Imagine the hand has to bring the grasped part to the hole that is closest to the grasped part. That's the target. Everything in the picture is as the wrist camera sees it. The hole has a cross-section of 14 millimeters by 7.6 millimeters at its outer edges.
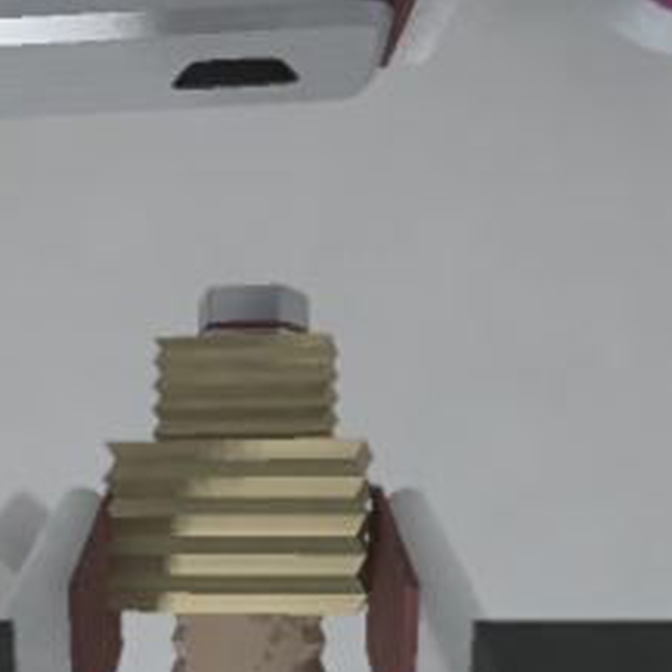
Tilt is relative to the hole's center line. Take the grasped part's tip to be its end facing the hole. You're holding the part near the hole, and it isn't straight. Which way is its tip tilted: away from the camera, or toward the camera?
away

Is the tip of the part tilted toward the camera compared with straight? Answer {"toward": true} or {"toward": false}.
{"toward": false}

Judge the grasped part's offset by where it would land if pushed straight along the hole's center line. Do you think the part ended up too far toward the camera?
Yes

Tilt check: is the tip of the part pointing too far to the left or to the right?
right

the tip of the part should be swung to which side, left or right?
left

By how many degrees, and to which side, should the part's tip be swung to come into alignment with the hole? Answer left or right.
4 degrees, left
